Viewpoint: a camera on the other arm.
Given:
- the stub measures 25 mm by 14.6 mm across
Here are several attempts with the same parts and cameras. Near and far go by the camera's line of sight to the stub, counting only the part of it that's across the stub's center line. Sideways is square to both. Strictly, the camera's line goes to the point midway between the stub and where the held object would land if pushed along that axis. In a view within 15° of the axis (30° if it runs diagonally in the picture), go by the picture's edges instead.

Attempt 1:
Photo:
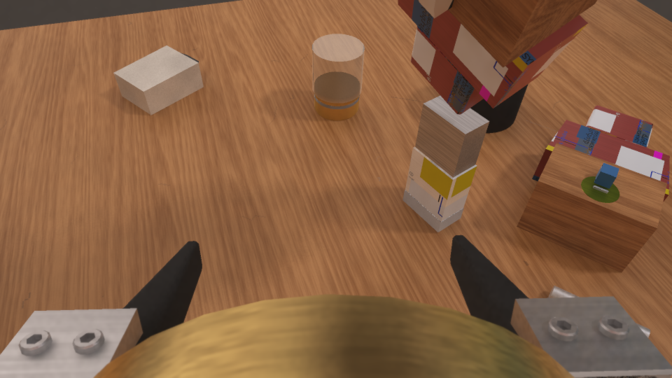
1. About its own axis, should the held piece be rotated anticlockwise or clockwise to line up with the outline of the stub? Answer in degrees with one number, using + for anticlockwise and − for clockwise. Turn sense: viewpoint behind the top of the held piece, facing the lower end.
1.2

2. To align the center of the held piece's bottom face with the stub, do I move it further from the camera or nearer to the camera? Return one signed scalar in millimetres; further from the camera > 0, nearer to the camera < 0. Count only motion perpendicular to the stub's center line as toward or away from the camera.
2

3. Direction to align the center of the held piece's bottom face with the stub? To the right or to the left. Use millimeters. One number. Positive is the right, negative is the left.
5

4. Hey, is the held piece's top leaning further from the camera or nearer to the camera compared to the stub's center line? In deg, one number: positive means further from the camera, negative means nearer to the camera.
-26.3

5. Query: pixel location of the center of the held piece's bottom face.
(453, 74)

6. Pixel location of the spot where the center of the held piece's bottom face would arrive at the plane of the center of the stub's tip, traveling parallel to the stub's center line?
(444, 112)

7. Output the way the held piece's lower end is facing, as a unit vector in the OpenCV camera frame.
[0.05, 0.29, 0.96]

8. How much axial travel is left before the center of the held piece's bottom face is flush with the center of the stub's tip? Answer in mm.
19 mm

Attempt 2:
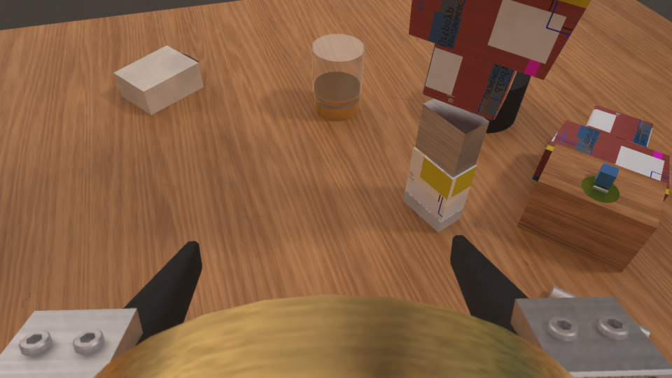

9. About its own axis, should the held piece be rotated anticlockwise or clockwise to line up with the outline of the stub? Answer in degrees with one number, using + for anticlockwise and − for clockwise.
-25.0

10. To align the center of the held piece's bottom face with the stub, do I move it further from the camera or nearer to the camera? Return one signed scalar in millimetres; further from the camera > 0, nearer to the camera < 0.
-1

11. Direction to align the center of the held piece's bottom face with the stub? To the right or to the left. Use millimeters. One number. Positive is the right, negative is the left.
-2

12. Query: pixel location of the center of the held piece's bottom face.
(464, 94)

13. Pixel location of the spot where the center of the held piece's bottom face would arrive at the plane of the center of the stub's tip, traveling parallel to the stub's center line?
(460, 111)

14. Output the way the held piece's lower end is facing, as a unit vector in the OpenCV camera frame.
[-0.08, 0.68, 0.73]

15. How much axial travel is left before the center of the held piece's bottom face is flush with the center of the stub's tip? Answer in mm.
9 mm

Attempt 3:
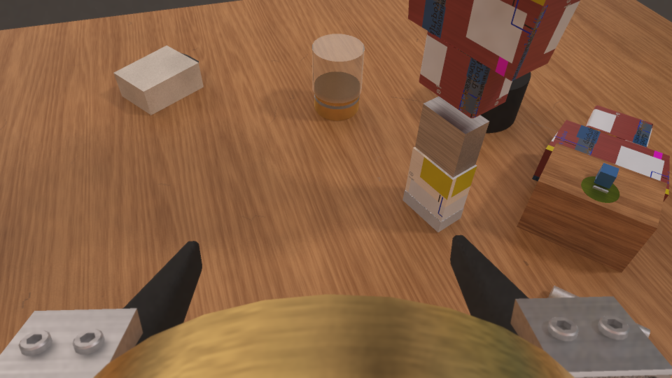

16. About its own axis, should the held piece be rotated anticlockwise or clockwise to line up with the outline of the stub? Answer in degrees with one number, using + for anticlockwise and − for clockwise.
0.0

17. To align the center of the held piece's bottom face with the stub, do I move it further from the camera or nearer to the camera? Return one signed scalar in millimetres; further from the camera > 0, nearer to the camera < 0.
0

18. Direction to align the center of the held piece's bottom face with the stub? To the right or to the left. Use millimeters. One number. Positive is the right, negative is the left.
0

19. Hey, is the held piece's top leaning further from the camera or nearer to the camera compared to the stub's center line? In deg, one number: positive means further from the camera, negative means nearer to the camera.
0.0

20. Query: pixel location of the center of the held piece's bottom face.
(461, 91)

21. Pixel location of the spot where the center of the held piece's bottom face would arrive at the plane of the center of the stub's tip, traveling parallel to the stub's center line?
(455, 112)

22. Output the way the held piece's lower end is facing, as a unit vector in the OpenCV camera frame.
[-0.02, 0.69, 0.73]

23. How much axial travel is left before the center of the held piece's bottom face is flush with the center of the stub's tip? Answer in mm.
11 mm

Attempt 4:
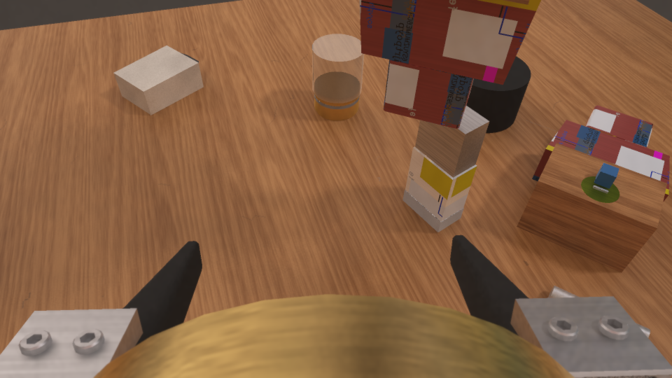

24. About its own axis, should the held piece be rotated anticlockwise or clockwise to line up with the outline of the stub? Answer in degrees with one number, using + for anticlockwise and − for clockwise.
-33.1

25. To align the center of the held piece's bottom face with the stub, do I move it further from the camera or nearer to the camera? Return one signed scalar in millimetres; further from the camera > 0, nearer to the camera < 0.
9

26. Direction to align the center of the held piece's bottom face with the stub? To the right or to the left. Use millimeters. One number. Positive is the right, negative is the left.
13

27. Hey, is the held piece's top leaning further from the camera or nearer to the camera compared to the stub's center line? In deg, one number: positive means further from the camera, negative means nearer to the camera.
0.3

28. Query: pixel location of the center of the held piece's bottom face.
(425, 105)

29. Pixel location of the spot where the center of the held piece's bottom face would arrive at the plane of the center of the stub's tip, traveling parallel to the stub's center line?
(422, 119)

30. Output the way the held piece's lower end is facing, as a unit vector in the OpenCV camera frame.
[-0.03, 0.69, 0.73]

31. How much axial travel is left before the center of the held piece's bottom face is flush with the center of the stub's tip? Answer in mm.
7 mm

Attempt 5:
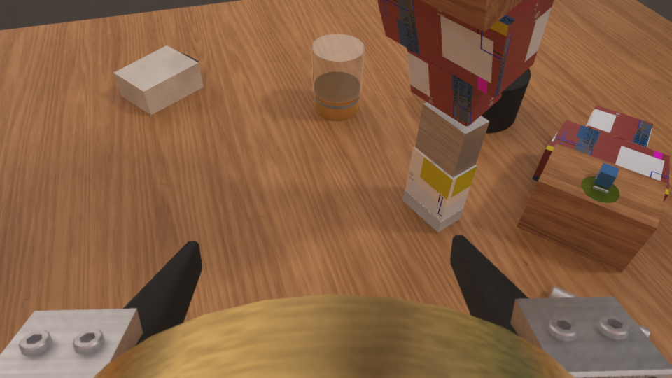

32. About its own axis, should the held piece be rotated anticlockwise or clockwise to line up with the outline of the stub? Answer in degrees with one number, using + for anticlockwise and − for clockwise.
-3.6

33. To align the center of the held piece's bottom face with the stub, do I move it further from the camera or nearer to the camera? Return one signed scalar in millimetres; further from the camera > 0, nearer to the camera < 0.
4

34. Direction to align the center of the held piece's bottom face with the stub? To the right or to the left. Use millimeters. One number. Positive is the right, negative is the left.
2

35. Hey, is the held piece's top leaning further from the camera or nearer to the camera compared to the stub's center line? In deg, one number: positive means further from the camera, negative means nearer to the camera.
-13.5

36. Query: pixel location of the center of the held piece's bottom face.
(454, 93)

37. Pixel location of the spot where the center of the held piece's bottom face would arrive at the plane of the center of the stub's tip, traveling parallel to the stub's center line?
(448, 117)

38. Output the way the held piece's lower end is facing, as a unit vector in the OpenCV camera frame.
[0.20, 0.54, 0.82]

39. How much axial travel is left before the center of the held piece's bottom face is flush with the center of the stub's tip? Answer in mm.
12 mm

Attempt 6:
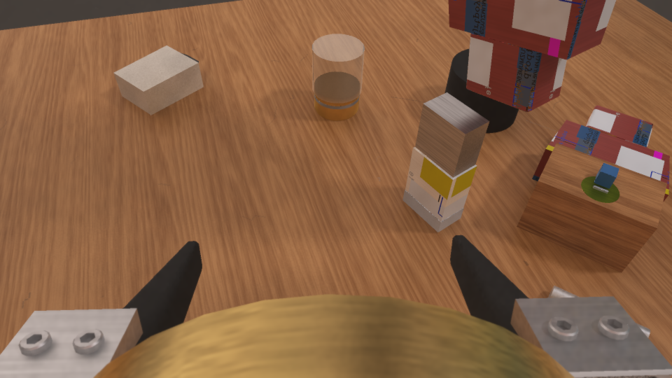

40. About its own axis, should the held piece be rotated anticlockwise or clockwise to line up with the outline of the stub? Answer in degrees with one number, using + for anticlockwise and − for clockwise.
0.0

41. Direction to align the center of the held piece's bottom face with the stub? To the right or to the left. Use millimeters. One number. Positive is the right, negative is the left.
-19

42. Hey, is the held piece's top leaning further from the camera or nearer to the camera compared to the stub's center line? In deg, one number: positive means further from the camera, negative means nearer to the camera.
7.8

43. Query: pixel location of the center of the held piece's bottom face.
(511, 92)

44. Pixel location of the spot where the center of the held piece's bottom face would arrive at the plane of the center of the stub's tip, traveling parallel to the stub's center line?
(502, 117)

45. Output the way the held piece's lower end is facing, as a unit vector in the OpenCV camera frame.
[0.08, 0.81, 0.59]

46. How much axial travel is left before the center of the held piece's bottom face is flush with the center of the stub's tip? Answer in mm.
13 mm

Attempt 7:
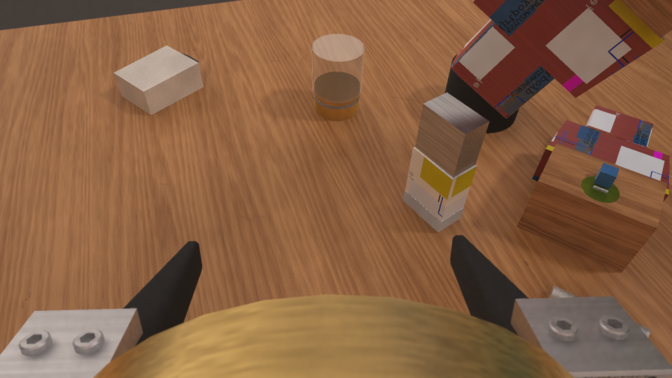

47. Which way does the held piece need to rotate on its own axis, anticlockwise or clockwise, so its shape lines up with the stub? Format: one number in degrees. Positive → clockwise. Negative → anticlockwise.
29.1

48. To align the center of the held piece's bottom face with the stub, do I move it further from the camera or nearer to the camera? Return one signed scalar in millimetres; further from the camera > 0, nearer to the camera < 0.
-5

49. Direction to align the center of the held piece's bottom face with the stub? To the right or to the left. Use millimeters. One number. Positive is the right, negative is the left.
-7

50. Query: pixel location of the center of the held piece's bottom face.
(481, 84)

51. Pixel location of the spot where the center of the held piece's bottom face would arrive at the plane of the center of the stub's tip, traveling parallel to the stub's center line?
(474, 109)

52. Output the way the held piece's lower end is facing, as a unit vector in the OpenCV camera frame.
[-0.55, 0.55, 0.63]

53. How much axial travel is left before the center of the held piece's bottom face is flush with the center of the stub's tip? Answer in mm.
13 mm

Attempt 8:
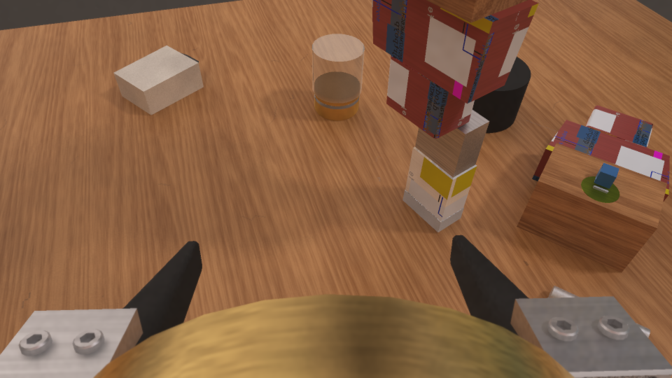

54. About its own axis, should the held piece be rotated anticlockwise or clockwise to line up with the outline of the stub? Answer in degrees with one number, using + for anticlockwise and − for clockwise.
0.0

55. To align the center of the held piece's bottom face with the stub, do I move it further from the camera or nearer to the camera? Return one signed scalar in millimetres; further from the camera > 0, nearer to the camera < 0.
5

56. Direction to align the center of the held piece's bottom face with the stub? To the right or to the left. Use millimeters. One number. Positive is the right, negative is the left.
12

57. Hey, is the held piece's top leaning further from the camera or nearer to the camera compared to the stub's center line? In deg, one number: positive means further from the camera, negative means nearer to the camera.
1.1

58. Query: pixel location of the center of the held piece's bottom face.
(426, 112)

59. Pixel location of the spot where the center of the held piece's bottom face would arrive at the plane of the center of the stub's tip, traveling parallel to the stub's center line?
(426, 113)

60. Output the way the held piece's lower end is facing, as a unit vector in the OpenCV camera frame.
[-0.01, 0.70, 0.71]

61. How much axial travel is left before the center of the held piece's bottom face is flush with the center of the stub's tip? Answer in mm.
1 mm
